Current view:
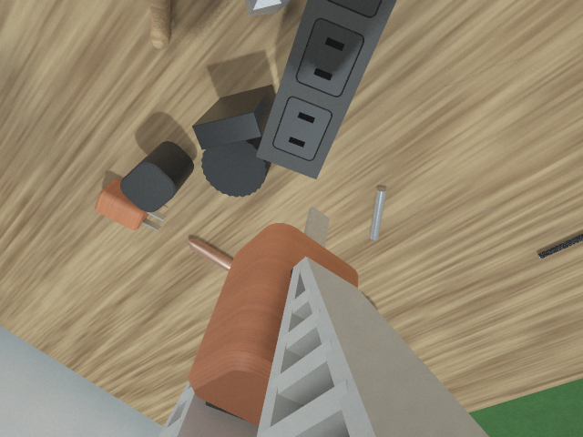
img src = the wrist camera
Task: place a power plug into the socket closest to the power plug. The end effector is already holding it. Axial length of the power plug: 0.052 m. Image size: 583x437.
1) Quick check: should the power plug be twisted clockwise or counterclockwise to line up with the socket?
counterclockwise

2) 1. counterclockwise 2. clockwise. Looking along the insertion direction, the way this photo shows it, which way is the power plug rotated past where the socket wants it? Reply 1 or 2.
2

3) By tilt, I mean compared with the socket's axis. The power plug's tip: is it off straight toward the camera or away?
Toward, by 9°.

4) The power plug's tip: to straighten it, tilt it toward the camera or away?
Away, by 9°.

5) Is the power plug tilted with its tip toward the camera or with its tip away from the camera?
It's tilted 9° with its tip toward the camera.

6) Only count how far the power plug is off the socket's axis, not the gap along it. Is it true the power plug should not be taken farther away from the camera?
No

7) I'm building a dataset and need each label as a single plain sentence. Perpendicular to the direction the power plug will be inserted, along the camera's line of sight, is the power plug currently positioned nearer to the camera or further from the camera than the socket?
It is positioned nearer to the camera.

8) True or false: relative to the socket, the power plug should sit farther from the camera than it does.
True

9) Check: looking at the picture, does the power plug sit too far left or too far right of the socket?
Too far right

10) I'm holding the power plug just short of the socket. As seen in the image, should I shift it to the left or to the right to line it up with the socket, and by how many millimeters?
To the left, 9 mm

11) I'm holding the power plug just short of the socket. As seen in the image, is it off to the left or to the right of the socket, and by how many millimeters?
To the right, 9 mm
